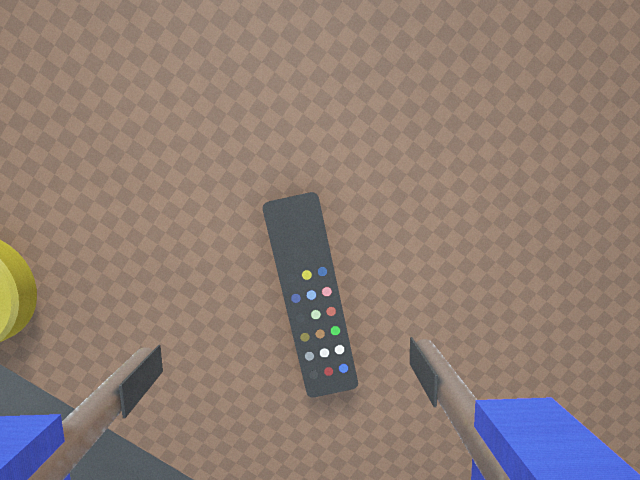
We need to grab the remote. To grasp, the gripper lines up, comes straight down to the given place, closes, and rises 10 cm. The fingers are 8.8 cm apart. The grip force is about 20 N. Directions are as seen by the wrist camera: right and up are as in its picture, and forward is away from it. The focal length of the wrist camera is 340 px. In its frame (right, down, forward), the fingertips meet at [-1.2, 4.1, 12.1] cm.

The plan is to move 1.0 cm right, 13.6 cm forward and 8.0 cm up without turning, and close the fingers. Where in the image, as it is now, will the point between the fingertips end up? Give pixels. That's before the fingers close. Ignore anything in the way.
[317, 188]

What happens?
A finger catches its edge, and pushes it aside.
